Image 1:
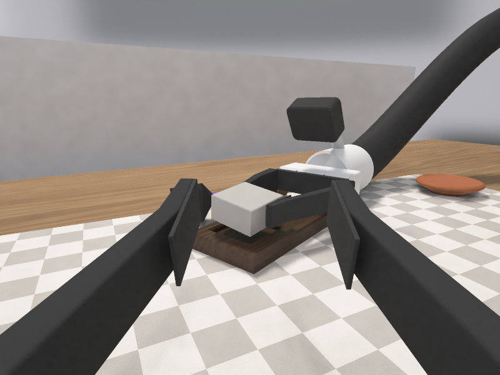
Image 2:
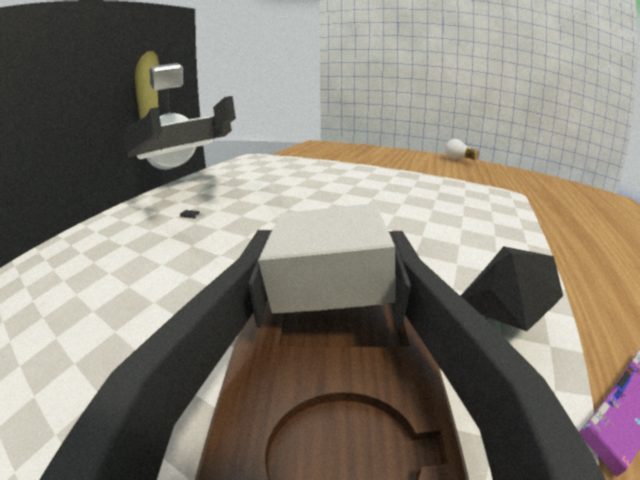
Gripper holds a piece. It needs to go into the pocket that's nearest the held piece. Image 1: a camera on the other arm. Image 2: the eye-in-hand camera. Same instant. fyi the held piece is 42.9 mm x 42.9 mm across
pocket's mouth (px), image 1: (246,227)
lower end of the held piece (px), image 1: (246,218)
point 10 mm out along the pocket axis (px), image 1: (246,217)
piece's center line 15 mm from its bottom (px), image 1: (247,203)
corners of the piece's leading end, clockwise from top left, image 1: (212,219), (244,204), (280,218), (250,237)
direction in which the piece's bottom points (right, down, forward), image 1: [-0.05, 0.92, 0.39]
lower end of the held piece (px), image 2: (333,277)
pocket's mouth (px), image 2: (341,303)
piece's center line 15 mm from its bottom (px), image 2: (328,244)
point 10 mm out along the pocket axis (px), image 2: (341,283)
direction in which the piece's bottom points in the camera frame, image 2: [0.13, 0.90, 0.41]
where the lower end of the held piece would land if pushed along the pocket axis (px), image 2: (332,297)
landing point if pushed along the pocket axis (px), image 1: (246,229)
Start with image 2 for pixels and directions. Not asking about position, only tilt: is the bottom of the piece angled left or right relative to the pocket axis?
right
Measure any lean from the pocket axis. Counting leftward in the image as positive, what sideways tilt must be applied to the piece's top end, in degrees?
-7°
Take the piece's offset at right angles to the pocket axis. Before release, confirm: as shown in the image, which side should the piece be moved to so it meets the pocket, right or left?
Right
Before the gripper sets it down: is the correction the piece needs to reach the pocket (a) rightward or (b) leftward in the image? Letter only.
a
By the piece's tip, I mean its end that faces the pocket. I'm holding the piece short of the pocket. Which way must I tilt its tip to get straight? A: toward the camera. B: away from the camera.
B
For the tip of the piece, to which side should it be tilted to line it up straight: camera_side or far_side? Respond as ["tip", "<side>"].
["tip", "far_side"]
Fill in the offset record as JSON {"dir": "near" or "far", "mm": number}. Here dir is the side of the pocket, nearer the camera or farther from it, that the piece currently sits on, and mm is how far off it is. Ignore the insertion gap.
{"dir": "far", "mm": 4}
